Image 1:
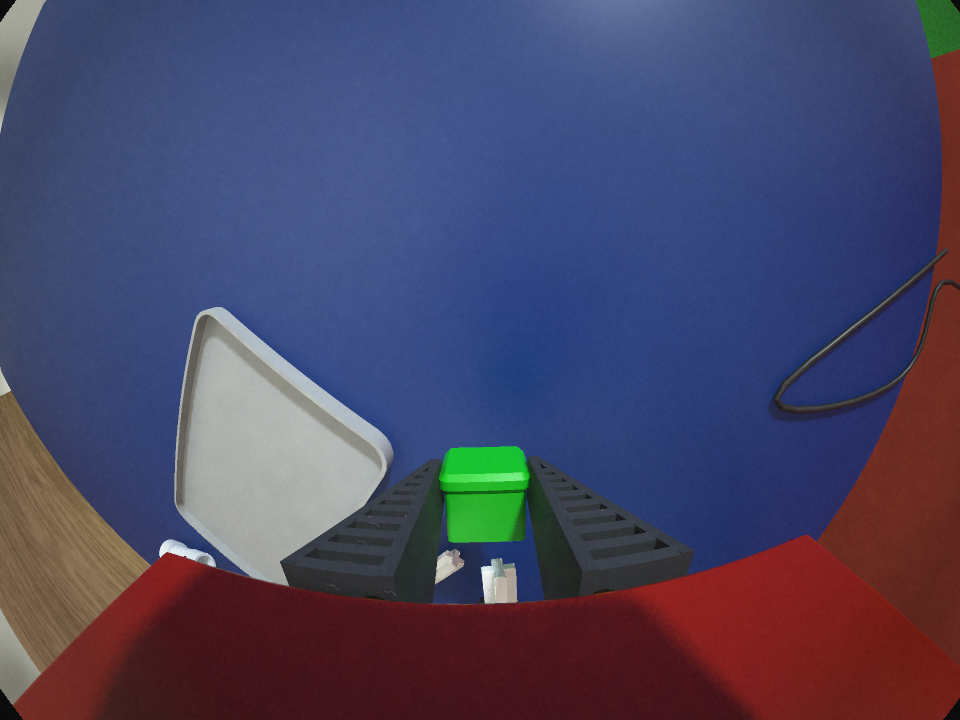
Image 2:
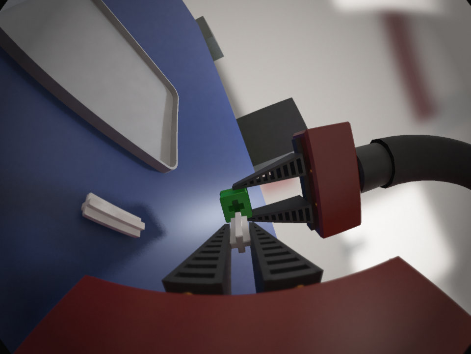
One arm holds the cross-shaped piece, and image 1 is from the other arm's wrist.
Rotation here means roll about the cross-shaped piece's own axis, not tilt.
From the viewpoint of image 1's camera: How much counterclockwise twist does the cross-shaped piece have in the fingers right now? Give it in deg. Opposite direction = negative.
-6
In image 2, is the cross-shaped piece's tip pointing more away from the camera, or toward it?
away
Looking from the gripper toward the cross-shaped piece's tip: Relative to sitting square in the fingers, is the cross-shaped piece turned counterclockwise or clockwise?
counterclockwise
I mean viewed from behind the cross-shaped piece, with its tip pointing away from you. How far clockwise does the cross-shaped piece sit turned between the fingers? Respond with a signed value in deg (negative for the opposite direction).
-6
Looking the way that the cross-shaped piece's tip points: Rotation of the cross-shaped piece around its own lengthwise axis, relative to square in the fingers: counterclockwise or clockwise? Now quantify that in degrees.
counterclockwise, 6°
